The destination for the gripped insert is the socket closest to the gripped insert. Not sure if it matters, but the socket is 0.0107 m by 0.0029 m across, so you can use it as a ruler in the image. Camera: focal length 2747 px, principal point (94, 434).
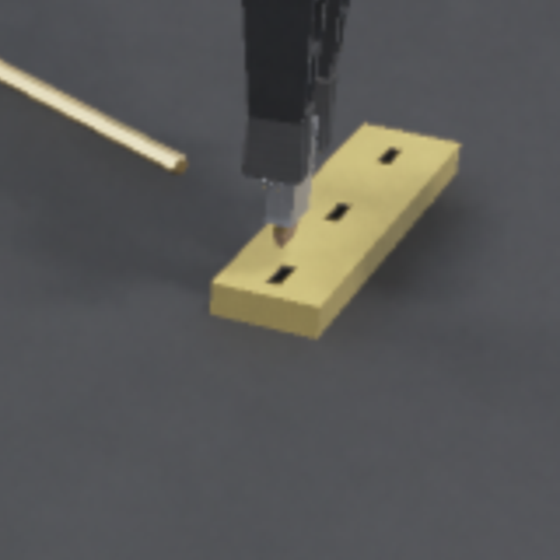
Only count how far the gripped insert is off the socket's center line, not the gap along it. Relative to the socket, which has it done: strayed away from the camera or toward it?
away
